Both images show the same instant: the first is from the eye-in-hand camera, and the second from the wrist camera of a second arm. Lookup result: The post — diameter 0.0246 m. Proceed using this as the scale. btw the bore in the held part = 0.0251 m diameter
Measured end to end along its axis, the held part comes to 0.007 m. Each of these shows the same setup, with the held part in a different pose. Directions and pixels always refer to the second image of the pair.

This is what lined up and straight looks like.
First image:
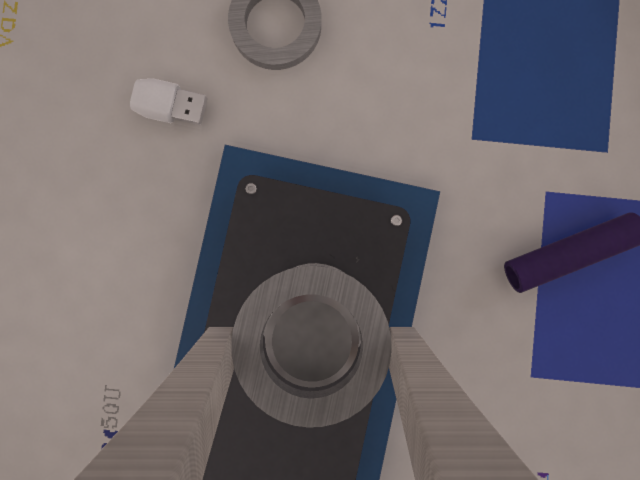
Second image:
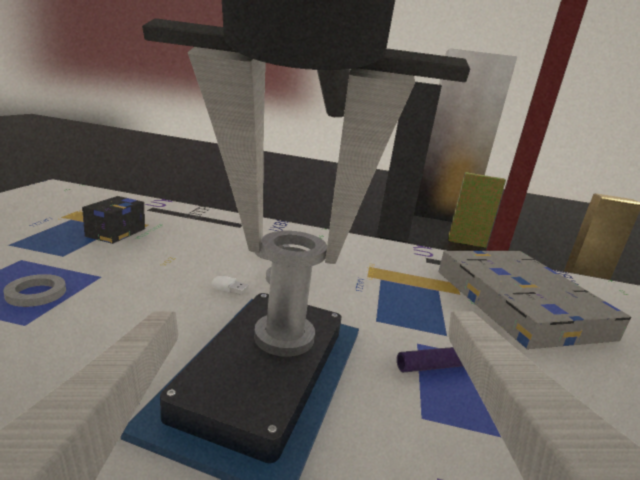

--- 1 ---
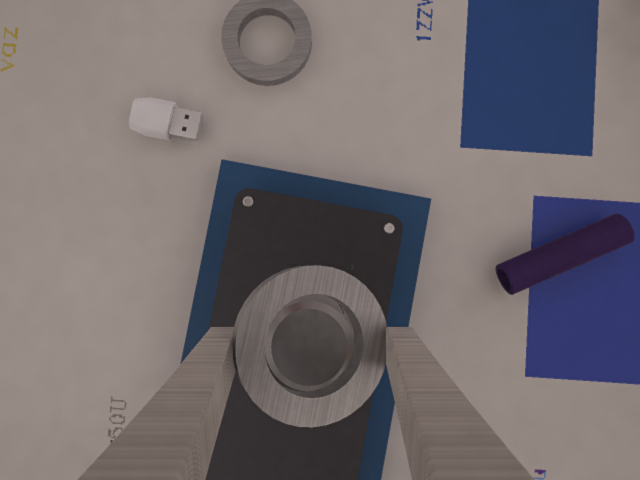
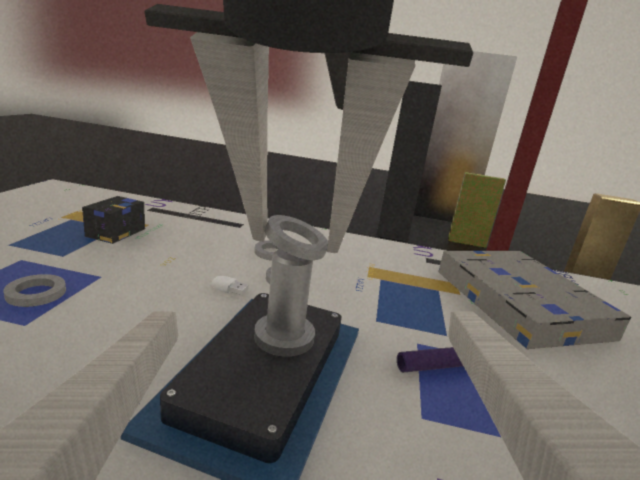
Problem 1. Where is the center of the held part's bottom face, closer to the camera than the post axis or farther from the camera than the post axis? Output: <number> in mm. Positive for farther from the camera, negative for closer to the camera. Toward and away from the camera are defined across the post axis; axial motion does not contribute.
+2.5
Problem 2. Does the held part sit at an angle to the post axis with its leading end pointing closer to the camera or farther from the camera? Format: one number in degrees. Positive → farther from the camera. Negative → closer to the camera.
+2
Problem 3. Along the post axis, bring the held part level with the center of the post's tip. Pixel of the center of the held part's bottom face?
(293, 252)
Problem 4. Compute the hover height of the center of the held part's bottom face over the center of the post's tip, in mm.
7.0 mm

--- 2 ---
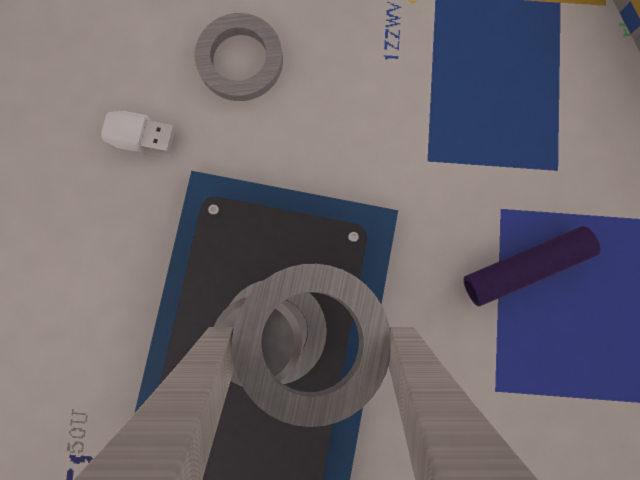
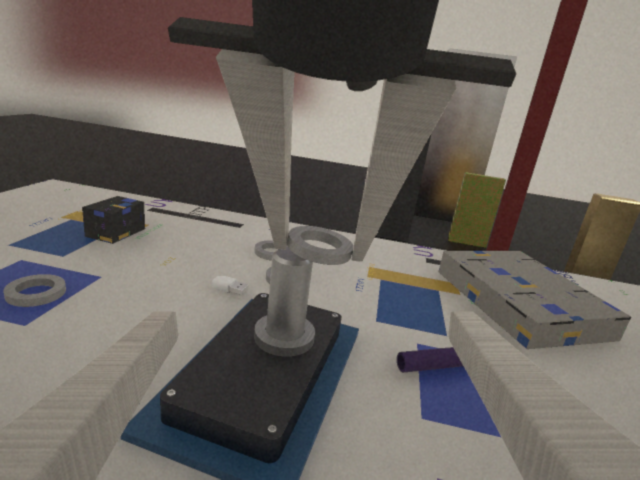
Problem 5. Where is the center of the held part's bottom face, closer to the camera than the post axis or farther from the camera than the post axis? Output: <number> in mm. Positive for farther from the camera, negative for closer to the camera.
-0.8
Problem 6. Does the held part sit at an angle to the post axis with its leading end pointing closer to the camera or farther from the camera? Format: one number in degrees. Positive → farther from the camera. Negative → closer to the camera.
+1
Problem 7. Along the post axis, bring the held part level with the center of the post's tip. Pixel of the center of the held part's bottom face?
(317, 257)
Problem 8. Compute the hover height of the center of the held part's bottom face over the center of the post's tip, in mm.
5.2 mm
